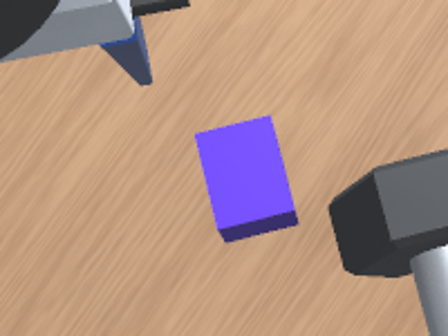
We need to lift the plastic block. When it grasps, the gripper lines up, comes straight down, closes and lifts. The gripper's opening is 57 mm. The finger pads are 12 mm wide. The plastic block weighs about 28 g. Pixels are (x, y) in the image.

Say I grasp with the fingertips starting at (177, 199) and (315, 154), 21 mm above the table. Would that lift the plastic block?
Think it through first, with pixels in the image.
Way in: clear.
The fingers overlap it by 4 mm from their tips.
Width at the pads: 31 mm
Once gripped, the pads press on it head-on.
Weight: about 28 g
Center of mass: (247, 180), 1 mm horizontally from the middle of where it's gripped
The pads can hold that.
Answer: Yes
